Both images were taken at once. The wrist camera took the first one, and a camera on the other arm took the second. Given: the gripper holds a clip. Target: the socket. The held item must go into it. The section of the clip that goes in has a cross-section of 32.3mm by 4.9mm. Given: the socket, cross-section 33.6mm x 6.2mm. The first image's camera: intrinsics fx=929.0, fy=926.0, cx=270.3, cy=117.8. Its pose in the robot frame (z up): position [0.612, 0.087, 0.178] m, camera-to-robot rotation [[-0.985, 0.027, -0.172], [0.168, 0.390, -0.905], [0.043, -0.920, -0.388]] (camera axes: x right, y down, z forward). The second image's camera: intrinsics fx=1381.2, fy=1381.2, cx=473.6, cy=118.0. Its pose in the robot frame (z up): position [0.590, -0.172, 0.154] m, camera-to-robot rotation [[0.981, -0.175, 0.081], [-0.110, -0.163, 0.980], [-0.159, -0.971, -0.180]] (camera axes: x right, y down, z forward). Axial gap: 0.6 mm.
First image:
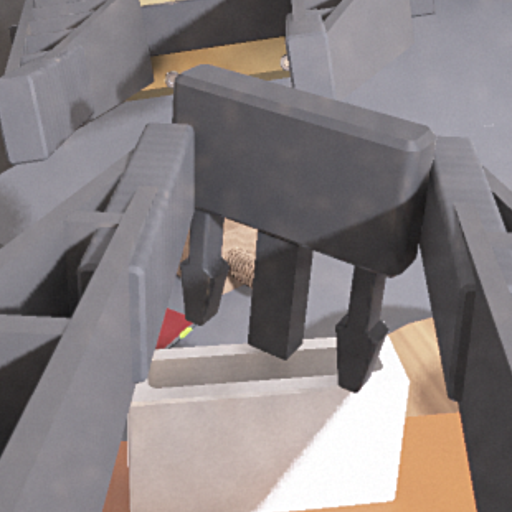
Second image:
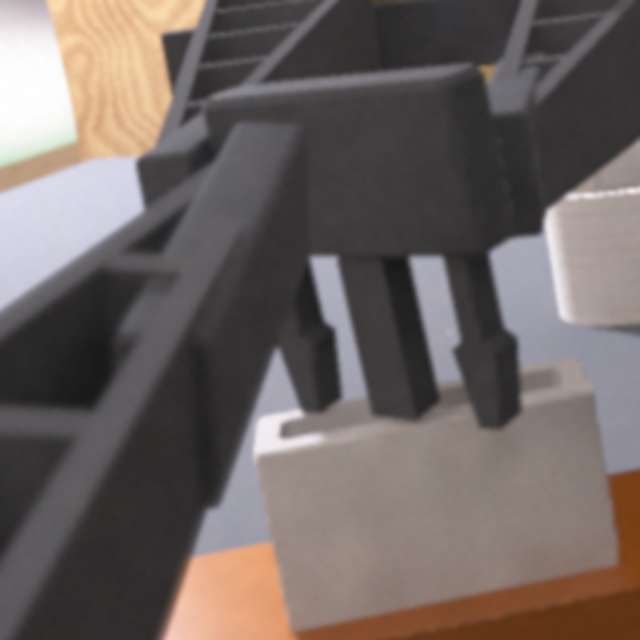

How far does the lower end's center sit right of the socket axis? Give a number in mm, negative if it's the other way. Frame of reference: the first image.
+1.1
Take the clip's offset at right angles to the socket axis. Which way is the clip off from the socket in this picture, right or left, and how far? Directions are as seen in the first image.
Right, 1.1 mm
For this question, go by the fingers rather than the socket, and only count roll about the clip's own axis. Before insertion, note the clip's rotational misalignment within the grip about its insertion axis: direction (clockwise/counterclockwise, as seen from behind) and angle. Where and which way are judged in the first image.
Clockwise, 27°
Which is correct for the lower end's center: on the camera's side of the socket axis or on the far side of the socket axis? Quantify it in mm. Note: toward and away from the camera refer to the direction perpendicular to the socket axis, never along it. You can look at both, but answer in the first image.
3.7 mm to the far side
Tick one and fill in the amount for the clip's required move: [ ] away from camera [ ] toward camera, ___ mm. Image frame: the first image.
Toward camera, 3.7 mm
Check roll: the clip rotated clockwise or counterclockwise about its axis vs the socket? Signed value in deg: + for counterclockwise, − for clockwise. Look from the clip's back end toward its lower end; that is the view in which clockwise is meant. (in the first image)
-40
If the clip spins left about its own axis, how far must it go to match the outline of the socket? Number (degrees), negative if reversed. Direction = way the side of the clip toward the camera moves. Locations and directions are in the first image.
-40
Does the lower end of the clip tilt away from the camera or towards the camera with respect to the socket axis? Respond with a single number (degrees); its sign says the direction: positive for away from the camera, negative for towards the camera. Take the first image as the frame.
0
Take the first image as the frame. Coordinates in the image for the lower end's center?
(274, 346)
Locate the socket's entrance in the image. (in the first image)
(266, 365)
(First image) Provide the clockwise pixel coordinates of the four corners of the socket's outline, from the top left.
(145, 360), (374, 344), (386, 371), (148, 389)
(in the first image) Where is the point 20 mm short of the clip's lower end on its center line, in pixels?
(287, 226)
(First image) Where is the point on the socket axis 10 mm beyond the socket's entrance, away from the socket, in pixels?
(269, 306)
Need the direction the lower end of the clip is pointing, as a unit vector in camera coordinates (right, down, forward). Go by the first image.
[-0.08, 0.92, 0.38]
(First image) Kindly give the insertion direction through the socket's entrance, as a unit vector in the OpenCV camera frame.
[-0.04, 0.92, 0.39]
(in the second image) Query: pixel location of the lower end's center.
(407, 411)
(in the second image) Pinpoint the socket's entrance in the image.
(421, 403)
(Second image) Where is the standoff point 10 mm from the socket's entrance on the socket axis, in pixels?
(407, 322)
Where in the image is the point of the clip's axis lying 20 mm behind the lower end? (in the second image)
(370, 246)
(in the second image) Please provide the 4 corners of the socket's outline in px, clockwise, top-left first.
(279, 420), (557, 366), (566, 385), (278, 441)
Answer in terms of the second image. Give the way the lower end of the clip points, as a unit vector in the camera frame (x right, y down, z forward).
[0.20, 0.96, 0.18]
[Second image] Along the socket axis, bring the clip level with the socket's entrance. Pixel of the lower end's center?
(408, 417)
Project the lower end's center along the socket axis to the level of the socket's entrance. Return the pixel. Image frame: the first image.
(274, 350)
